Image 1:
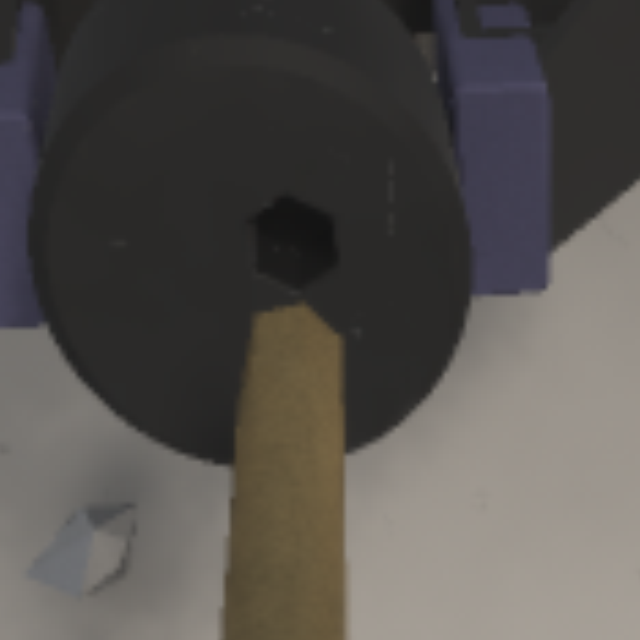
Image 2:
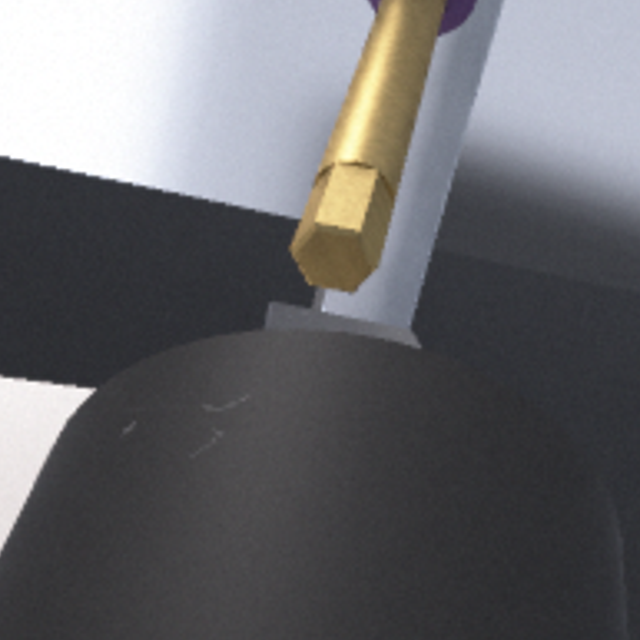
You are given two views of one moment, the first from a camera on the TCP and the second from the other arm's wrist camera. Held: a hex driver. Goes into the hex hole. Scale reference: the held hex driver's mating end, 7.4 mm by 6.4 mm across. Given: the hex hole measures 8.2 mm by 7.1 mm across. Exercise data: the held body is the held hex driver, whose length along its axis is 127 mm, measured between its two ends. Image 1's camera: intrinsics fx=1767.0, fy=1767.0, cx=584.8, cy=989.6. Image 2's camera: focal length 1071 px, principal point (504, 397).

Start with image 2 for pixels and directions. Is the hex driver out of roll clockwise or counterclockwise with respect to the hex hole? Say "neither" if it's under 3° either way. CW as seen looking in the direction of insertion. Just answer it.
Clockwise
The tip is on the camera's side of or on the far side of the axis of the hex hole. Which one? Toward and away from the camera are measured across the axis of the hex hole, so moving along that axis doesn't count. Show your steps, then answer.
Image 2: tip at (333, 261), hex hole at (282, 506)
Image 1: tip at (293, 347), hex hole at (292, 245)
Let g be the gap along the axis, d the offset away from image 2's camera, and s the offset to the right in image 2
s ≈ -0.8 mm
In image 2 it looks 20.3 mm out along the axis: 0.75 g - 0.66 d = 20.3
In image 1 it looks 7.0 mm out along the axis: 0.38 g + 0.86 d + 0.35 s = 7.0
Solving: g = 24.9 mm, d = -2.5 mm
Answer: Camera's side
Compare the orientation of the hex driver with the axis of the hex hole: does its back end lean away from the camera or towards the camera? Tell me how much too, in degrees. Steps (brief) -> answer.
Tip at (333, 261)
50 mm back along its center line: (409, 18)
If it were straight, that would be at (396, 20)
The difference has a component of 5.9 px towards the camera
At about 8.25 px/mm, that's 5.9 / 8.25 = 0.7 mm
Its back end leans asin(0.7 / 50) = 1° that way, so its tip points away from the camera
Answer: 1° towards
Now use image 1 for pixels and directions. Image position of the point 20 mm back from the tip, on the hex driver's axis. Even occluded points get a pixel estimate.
(289, 482)
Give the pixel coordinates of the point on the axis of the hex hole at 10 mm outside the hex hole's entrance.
(294, 296)
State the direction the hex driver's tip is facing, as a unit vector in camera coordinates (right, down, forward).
[-0.10, -0.71, 0.70]
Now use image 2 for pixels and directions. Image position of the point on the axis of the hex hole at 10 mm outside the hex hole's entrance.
(307, 406)
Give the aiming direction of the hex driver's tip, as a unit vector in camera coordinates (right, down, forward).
[-0.06, 0.66, -0.75]
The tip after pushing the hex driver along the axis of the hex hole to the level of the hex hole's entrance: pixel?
(276, 477)
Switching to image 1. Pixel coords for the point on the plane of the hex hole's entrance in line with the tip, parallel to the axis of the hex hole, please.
(288, 213)
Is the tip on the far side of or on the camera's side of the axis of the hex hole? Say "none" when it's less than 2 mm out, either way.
Camera's side
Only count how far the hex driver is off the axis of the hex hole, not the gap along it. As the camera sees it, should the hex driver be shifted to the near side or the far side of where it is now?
the far side
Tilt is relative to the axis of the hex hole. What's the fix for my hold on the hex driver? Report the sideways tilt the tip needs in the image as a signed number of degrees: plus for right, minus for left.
-2°
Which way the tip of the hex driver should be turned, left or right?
It should be turned to the left.
